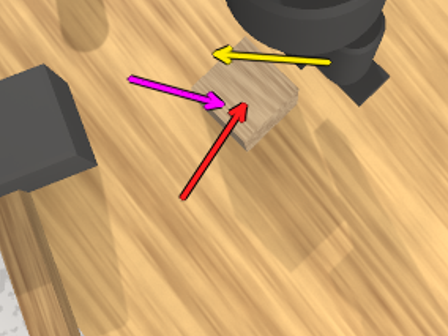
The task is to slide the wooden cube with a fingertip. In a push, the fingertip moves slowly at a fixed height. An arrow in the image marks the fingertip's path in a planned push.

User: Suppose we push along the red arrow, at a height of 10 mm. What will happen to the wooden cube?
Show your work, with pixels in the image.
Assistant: The push goes from (182, 197) to (243, 105).
In the image, it goes mostly up.
The center of mass is at (246, 96). Projected to the push's height, it's at (247, 100).
The push's line passes through the center of mass.
Pushing up, through the center of mass, slides it with almost no turn.
Answer: It slides along with almost no turn.
